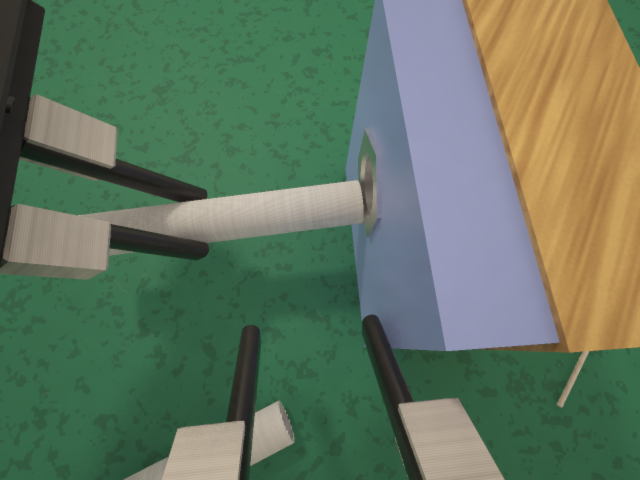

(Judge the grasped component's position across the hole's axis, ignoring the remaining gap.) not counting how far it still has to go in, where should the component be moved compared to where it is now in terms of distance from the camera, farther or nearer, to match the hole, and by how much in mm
nearer, 13.9 mm
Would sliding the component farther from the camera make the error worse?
Yes
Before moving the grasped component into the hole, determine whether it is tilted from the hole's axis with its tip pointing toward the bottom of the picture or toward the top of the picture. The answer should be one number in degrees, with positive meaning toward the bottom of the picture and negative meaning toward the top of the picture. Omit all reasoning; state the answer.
-4
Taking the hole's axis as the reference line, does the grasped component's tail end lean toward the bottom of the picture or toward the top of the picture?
down
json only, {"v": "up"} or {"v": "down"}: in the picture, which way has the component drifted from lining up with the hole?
{"v": "down"}
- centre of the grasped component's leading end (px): (359, 201)
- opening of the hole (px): (366, 185)
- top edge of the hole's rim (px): (365, 155)
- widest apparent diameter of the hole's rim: 58 px
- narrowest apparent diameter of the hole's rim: 11 px
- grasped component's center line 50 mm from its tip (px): (250, 215)
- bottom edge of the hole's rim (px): (367, 213)
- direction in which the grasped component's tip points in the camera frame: [0.99, -0.13, 0.02]
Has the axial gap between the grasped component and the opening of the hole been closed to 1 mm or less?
yes
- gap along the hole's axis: 0.8 mm
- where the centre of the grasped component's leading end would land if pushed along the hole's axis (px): (361, 201)
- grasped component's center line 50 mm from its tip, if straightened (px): (249, 208)
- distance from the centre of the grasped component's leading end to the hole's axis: 15.6 mm
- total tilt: 4°
